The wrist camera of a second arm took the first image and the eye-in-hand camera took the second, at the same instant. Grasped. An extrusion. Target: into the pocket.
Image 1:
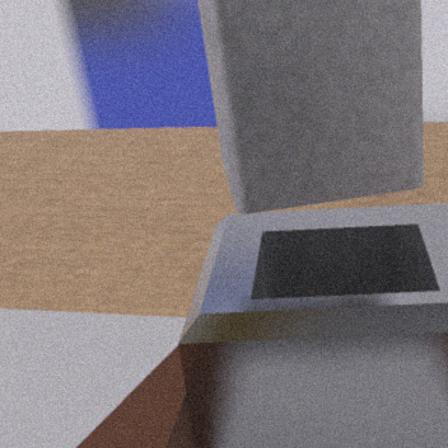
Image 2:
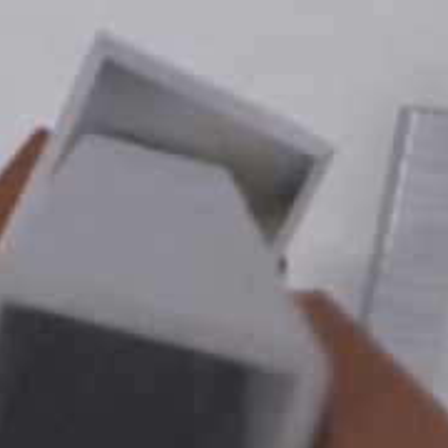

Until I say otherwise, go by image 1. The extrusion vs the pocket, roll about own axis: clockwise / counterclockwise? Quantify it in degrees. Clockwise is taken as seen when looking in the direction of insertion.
11° counterclockwise
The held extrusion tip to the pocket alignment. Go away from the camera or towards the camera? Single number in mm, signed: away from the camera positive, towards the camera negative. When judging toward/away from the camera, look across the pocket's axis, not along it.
-0.6
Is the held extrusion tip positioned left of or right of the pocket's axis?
Left
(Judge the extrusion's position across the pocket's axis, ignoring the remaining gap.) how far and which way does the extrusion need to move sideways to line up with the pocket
2.6 mm right
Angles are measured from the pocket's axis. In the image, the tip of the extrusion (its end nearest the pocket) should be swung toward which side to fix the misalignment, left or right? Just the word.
left
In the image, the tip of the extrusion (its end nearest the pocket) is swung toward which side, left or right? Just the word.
right
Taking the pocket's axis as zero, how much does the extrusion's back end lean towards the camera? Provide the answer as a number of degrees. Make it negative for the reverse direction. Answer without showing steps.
0
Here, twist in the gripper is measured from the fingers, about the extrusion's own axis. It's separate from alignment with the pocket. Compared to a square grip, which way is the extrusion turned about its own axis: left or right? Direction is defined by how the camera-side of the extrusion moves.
Left
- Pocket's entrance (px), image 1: (342, 258)
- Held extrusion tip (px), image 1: (316, 175)
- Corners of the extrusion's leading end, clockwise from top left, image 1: (222, 164), (378, 142), (427, 187), (237, 215)
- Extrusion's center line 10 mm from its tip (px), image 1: (307, 82)
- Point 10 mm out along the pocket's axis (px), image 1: (339, 176)
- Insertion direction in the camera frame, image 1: [0.05, 0.84, 0.53]
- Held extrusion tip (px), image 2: (138, 226)
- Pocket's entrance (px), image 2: (152, 227)
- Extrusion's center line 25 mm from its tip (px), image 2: (135, 253)
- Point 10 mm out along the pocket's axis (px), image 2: (154, 239)
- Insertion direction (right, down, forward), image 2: [0.02, -0.28, 0.96]
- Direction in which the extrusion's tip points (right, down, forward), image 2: [0.06, -0.26, 0.96]
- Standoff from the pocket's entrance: 10.1 mm
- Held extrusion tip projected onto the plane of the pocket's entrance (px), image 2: (136, 215)
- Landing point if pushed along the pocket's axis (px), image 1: (320, 257)
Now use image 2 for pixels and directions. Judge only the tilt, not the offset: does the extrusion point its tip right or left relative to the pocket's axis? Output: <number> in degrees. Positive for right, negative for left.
2
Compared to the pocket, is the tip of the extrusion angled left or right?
Right.
